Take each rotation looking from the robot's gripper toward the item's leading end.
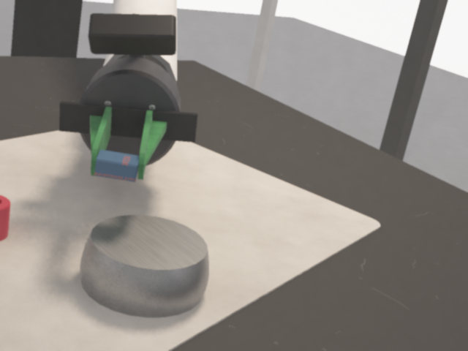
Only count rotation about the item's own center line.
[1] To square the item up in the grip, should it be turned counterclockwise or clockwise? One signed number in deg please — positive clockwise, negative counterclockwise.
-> 4
